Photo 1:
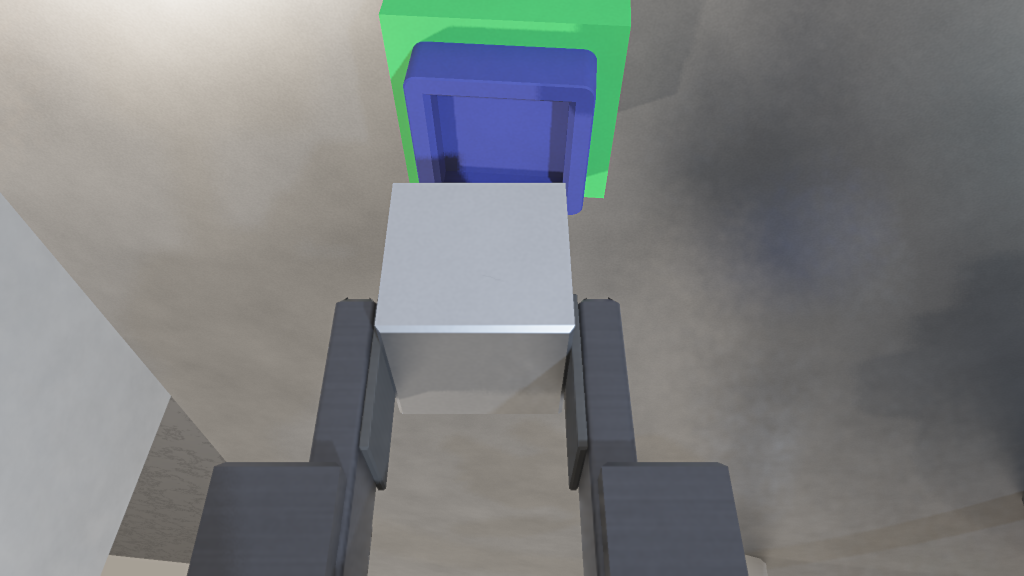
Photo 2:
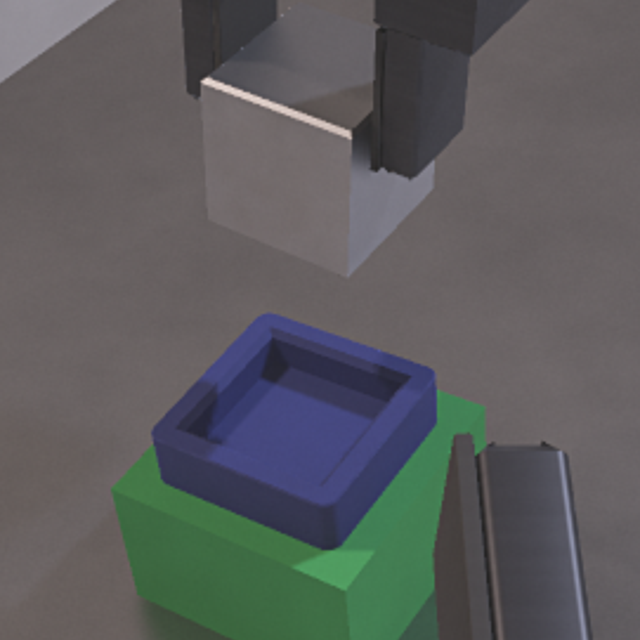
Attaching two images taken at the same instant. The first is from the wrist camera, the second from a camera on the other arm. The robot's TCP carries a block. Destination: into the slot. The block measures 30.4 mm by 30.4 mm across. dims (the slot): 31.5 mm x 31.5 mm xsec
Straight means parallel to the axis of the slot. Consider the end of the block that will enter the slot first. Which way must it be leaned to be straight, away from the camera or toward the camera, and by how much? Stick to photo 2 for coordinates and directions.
Toward the camera, 2°

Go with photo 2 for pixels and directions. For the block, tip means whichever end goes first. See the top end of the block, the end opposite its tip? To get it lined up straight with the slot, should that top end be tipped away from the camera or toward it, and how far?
Away from the camera, 2 degrees.

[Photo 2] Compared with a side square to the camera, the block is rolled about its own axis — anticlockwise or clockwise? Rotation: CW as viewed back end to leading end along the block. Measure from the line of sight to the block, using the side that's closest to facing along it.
Clockwise

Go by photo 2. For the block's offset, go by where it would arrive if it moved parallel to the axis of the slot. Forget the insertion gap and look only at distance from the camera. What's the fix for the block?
Move it toward the camera.

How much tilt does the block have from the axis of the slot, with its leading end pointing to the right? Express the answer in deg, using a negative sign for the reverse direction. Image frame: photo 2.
-5

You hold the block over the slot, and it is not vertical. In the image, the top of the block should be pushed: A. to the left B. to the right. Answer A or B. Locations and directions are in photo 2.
A
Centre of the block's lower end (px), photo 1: (481, 234)
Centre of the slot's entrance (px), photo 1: (500, 153)
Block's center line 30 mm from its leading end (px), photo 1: (478, 370)
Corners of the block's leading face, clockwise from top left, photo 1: (398, 182), (560, 182), (551, 278), (415, 278)
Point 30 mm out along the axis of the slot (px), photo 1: (486, 252)
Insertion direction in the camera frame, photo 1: [0.09, -0.83, 0.55]
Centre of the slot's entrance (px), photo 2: (294, 402)
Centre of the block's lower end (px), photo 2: (321, 207)
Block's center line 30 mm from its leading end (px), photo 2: (323, 69)
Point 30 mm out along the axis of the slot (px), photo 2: (279, 284)
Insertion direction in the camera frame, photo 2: [0.10, 0.71, 0.70]
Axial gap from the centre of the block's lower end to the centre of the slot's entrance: 37 mm
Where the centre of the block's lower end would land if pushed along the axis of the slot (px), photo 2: (335, 356)
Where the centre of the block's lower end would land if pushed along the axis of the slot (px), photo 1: (500, 104)
